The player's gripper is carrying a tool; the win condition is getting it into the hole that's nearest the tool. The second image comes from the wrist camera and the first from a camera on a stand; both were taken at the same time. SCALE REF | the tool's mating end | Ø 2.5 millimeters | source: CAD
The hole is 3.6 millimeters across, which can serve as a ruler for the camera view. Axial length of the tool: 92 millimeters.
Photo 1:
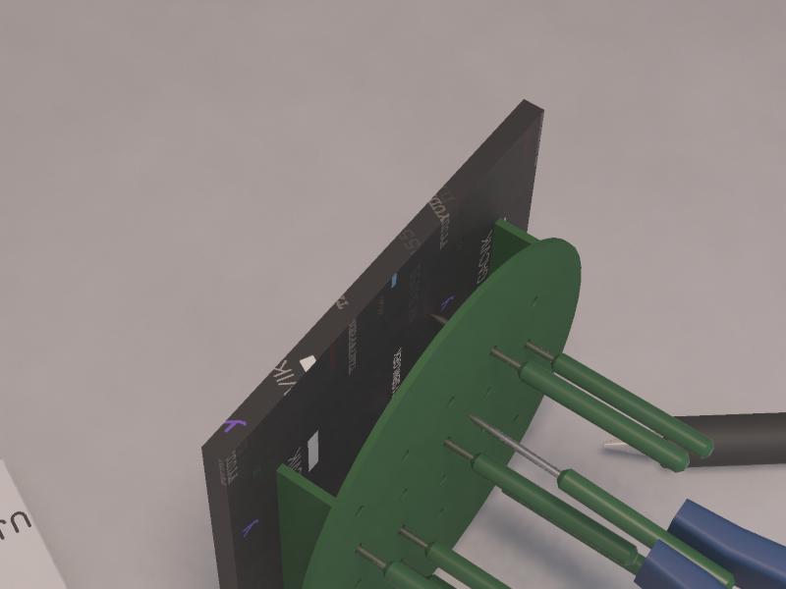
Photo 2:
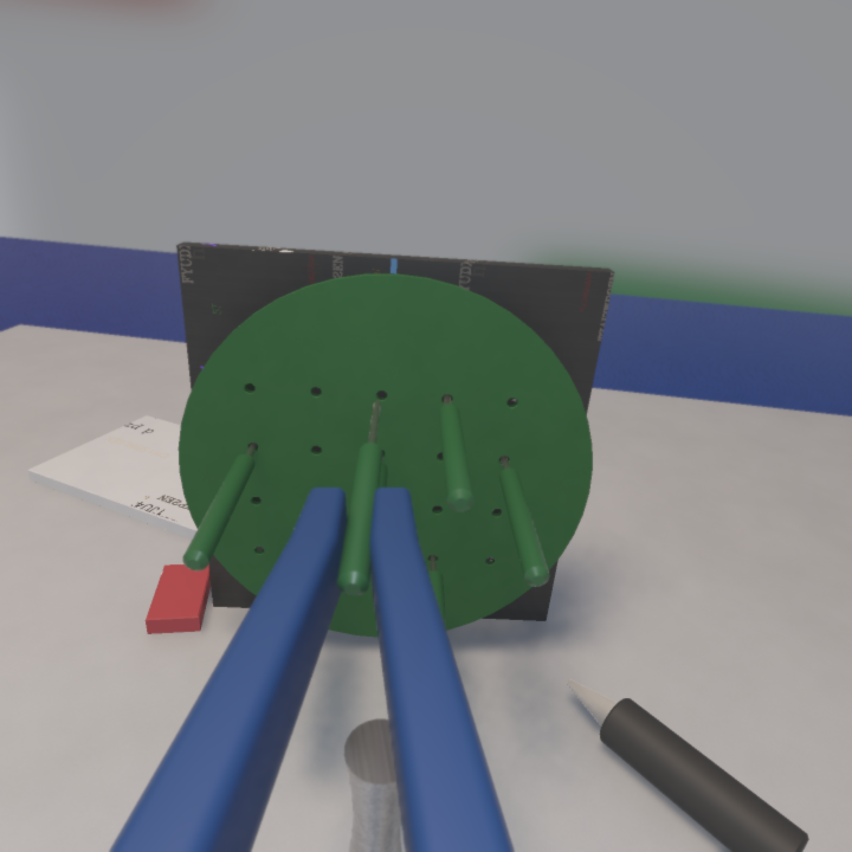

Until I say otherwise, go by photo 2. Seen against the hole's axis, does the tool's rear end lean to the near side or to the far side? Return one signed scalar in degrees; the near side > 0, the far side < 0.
-3.1

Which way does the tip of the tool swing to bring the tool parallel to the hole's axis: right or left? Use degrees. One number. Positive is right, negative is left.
-0.2

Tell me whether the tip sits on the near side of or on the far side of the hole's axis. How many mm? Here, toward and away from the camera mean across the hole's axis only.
0.9 mm to the near side

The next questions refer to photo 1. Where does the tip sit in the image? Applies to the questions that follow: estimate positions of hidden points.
[466, 413]

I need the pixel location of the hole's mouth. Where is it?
[450, 402]

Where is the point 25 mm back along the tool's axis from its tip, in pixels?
[535, 459]

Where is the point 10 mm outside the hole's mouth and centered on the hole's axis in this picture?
[478, 418]

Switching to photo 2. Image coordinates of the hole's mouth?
[381, 395]

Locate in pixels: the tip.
[377, 400]

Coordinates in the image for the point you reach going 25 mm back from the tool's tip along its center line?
[373, 435]

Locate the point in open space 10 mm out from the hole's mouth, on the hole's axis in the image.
[380, 407]

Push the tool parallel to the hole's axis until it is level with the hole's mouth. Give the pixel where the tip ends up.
[378, 393]

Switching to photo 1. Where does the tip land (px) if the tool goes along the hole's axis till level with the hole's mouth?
[448, 402]

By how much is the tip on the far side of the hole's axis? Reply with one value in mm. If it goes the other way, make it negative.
-1.5
